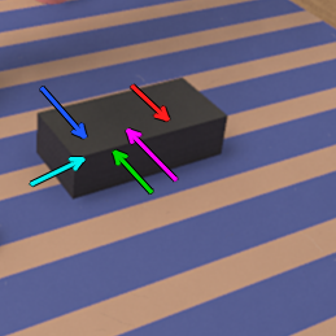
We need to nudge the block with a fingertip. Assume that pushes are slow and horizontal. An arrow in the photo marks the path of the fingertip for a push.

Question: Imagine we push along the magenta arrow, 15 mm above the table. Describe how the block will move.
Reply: It slides along with almost no turn.
